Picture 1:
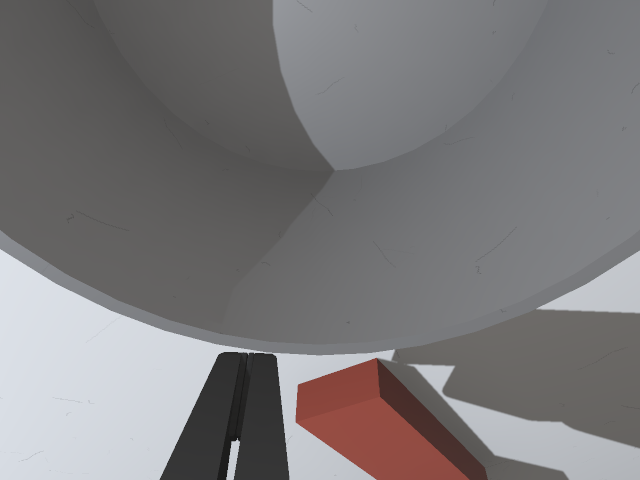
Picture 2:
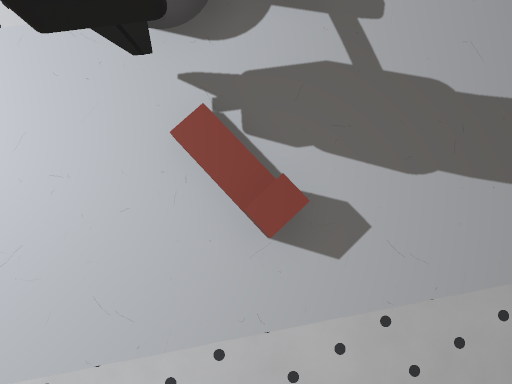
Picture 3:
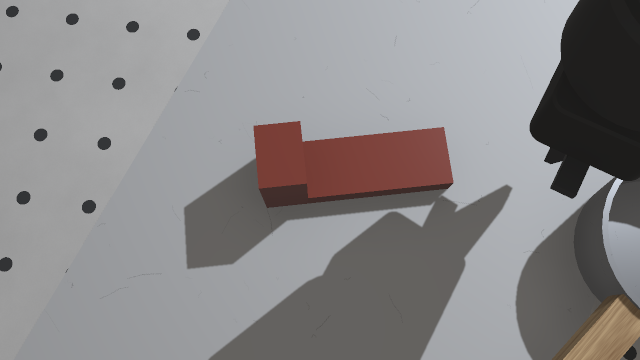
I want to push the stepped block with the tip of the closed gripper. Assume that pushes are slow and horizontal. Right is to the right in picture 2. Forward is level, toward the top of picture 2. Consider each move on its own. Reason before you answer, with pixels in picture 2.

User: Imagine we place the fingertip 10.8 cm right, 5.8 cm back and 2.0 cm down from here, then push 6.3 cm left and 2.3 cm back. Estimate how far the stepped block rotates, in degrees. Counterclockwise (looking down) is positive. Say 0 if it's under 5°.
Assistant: Center of mass: (248, 182)
Path: (270, 126) to (198, 151)
Looking along the push, its line passes 4.1 cm right of the center of mass.
Pushing on the right turns it counterclockwise.
Answer: 30

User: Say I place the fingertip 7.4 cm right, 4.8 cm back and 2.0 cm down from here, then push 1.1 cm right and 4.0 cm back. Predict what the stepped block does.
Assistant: Center of mass: (248, 182)
Path: (231, 115) to (243, 160)
Looking along the push, its line passes 0.1 cm left of the center of mass.
The fingertip meets that side 62° from head-on, so it slides along it, and the force ends up right of the center of mass.
That turns it counterclockwise.
Answer: It slides, and turns counterclockwise by about 20° (seen from above).
